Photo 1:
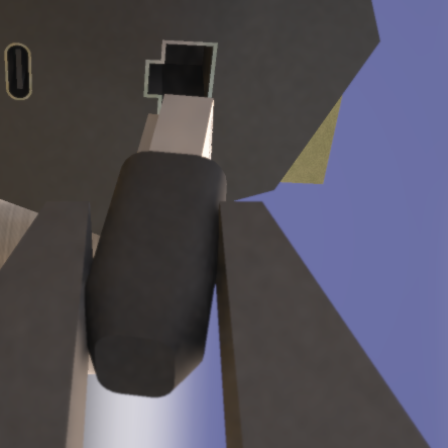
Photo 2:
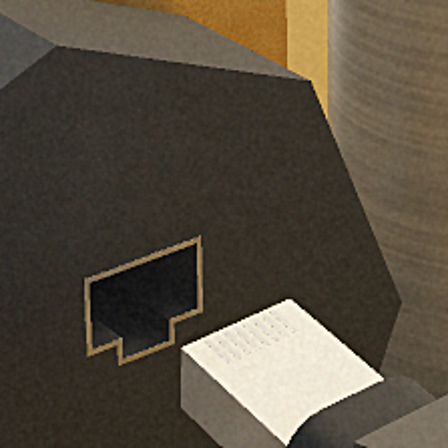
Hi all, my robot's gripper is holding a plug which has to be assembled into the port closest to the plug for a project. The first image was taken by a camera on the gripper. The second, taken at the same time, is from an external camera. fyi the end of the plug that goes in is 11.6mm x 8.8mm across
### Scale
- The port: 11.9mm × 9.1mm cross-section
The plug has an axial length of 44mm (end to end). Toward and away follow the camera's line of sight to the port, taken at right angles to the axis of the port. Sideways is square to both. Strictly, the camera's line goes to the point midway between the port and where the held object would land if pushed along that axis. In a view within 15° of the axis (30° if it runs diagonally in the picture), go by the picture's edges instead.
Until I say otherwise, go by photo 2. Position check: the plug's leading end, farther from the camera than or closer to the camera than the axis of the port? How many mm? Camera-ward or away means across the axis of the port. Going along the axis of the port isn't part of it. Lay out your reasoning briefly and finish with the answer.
Photo 2: tip at x=233, y=351, port at x=144, y=295
Photo 1: tip at x=188, y=131, port at x=186, y=80
Let g be the gap along the axis, d the offset away from photo 2's camera, and s the offset downward in photo 2
s ≈ -0.5 mm
In photo 2 it looks 9.0 mm out along the axis: 0.7 g + 0.71 d = 9.0
In photo 1 it looks -0.1 mm across the axis (right is positive): -0.8 d - 0.6 s = -0.1
Solving: g = 12.4 mm, d = 0.5 mm
Answer: 0.5 mm farther
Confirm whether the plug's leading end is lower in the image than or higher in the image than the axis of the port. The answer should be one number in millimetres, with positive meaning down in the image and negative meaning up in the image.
-0.5
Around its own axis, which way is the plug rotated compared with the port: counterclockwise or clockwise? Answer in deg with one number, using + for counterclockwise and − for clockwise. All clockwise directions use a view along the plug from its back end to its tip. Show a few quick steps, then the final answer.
Across its tip, its midline runs from x=179, y=375 to x=286, y=326
Matched to the port, that would run from x=179, y=372 to x=286, y=329
So it's rolled about 3° counterclockwise
Answer: 3
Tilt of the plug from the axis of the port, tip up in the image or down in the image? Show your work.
Tip at x=233, y=351
10 mm back along its center line: x=306, y=417
If it were straight, that would be at x=307, y=402
The difference has a component of 12.9 px down in the image
At about 12.07 px/mm, that's 12.9 / 12.07 = 1.1 mm
Its back end leans asin(1.1 / 10) = 6° that way, so its tip points up in the image
Answer: up
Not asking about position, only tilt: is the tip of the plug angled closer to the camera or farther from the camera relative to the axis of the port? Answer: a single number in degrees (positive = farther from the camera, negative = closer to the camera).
-6
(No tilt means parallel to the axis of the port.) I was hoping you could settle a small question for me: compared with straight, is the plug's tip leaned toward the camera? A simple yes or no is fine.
Yes
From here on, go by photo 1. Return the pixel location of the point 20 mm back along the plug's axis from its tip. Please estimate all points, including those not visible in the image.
x=167, y=221
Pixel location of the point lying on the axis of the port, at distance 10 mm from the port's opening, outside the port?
x=188, y=118
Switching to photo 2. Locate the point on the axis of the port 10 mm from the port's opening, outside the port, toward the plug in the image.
x=211, y=342
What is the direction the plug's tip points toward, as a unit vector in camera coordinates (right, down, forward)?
[-0.52, -0.43, 0.74]
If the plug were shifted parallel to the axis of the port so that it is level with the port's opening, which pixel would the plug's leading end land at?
x=150, y=293
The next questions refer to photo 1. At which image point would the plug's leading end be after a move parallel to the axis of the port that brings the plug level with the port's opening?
x=185, y=84
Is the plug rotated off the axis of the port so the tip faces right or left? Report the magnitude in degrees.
9° right
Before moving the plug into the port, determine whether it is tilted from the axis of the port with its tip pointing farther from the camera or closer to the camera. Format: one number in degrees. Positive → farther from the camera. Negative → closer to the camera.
1
